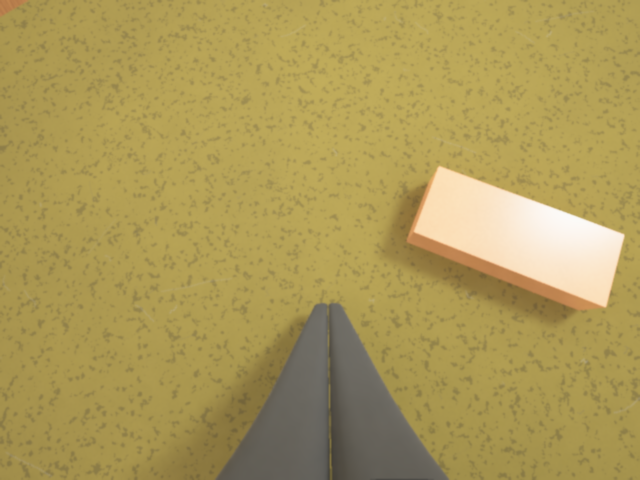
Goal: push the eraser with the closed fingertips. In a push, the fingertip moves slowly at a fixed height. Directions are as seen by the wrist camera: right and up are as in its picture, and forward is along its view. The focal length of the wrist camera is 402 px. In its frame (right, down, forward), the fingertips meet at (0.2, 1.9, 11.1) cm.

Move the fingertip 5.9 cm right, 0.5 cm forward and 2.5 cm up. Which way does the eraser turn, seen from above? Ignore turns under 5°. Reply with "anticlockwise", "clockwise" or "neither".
clockwise
